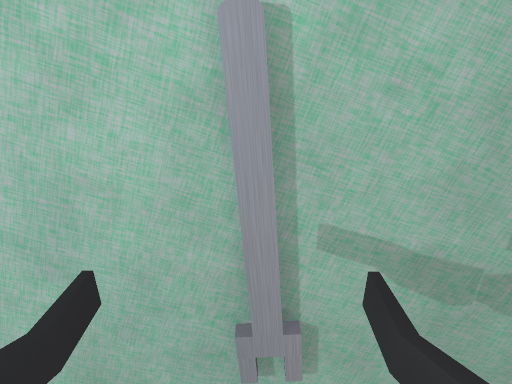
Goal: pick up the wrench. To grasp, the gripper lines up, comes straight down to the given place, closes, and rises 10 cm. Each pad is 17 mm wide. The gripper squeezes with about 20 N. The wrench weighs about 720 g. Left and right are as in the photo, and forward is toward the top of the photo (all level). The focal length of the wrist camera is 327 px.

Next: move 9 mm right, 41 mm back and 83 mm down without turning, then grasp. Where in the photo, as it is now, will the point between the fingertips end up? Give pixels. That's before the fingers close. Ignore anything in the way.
(255, 252)

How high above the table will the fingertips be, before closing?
10 mm

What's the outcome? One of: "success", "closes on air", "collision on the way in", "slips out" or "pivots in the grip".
success

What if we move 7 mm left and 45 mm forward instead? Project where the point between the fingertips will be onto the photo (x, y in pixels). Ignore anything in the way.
(206, 178)

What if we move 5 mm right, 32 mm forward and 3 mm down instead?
(244, 211)
